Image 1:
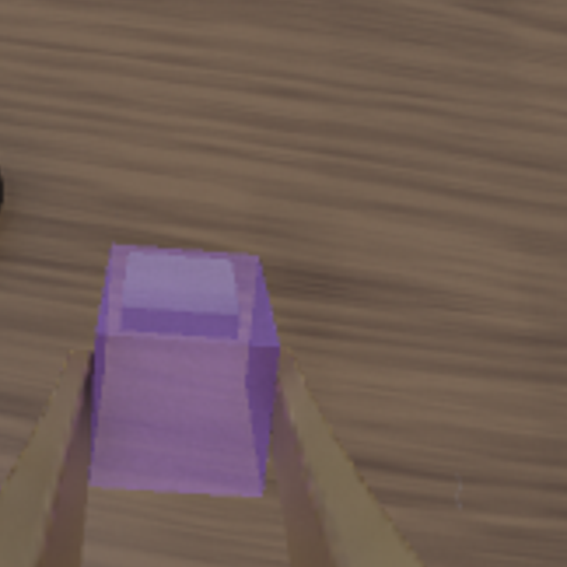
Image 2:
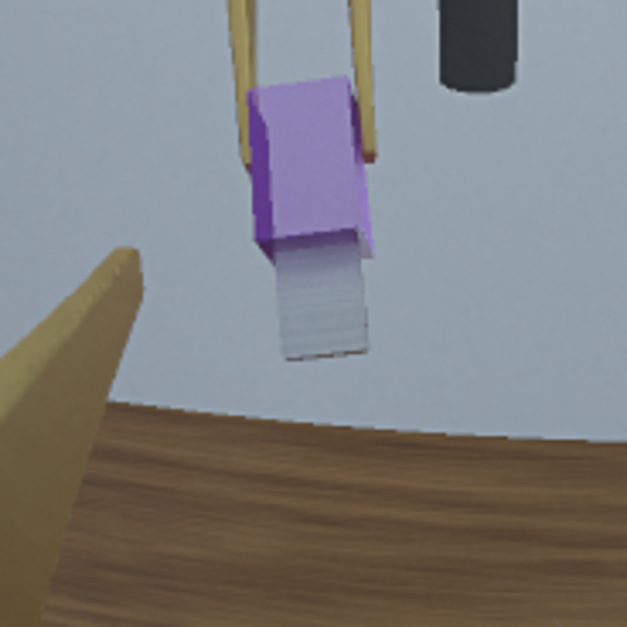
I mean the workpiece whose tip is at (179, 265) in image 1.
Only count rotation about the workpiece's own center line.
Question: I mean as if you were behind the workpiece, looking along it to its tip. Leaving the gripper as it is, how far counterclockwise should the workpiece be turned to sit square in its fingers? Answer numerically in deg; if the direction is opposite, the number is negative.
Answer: 5

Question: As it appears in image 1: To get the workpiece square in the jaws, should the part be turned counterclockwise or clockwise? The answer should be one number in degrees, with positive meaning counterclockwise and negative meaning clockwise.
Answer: 5

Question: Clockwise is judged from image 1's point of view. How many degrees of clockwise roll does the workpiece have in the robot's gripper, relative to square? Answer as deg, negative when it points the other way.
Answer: 5
